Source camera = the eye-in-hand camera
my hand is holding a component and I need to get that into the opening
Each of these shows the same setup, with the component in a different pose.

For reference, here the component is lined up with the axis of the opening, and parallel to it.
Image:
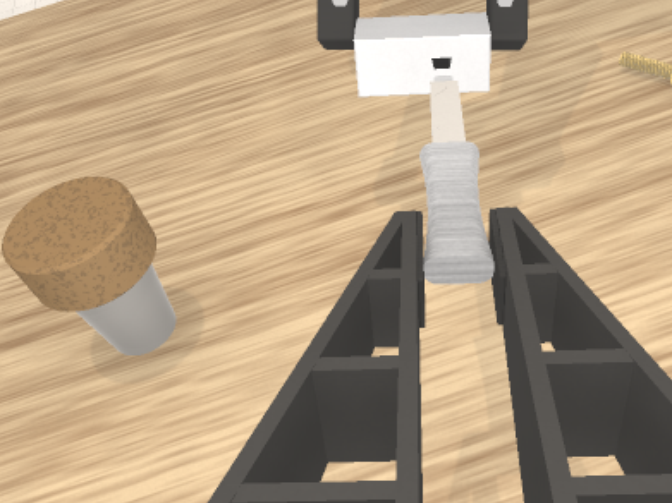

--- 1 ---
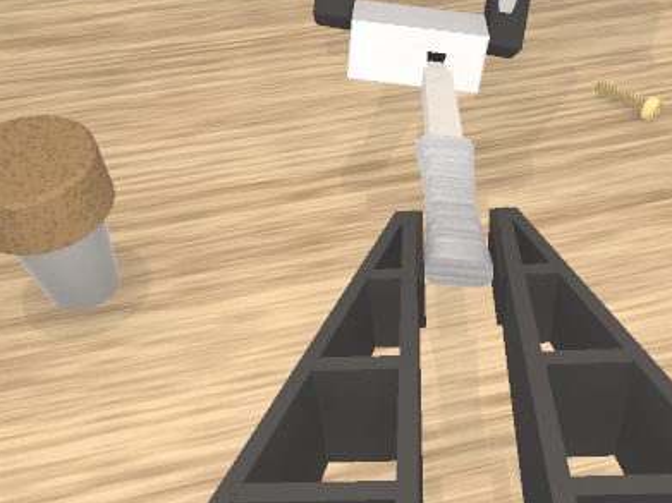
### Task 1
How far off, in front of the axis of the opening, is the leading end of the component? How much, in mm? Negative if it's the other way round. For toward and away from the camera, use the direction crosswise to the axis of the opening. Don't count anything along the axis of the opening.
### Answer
2.1
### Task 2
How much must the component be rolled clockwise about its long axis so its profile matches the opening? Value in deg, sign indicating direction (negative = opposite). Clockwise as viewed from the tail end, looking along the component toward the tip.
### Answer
0
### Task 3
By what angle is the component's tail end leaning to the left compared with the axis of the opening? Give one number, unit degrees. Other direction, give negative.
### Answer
-1
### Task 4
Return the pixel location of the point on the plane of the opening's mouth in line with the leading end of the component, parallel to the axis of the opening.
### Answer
(433, 50)
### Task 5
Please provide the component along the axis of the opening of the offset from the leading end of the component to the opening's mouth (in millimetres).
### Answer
8.5
